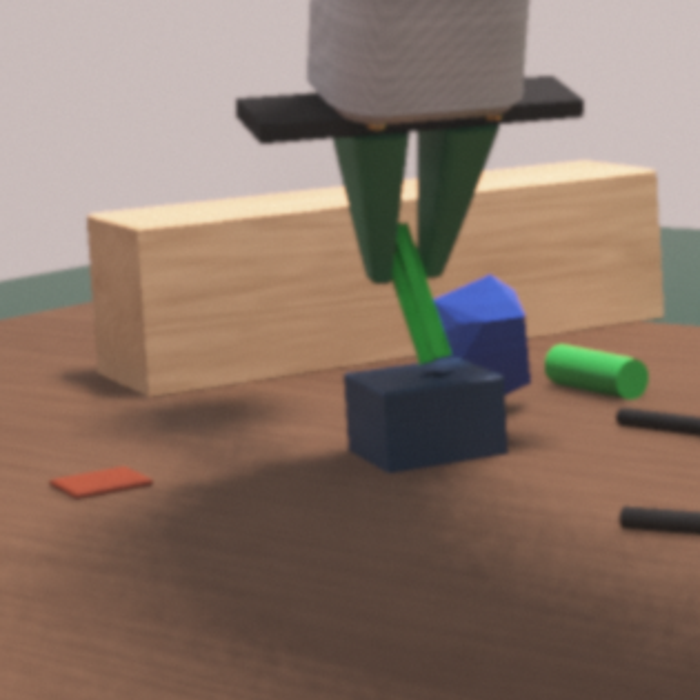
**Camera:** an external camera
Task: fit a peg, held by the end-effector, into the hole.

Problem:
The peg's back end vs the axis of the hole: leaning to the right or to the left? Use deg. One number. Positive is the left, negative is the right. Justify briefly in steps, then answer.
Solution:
Lower end at [435, 359]
30 mm back along its center line: [402, 260]
If it were straight, that would be at [429, 255]
The difference has a component of 27.2 px to the left
At about 3.56 px/mm, that's 27.2 / 3.56 = 7.6 mm
Its back end leans asin(7.6 / 30) = 15° that way, so its lower end points to the right
Final answer: 15
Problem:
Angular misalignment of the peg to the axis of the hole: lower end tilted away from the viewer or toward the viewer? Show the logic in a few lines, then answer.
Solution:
If it were straight, the peg would be seen about 79° from end-on
It's seen about 95° from end-on
Its back end leans 95 - 79 = 16° away from the viewer, so its lower end points toward the viewer
Final answer: toward
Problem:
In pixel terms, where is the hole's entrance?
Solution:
[436, 374]
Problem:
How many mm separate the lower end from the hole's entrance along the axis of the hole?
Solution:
4.2 mm
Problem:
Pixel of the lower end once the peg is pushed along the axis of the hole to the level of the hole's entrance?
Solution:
[436, 374]
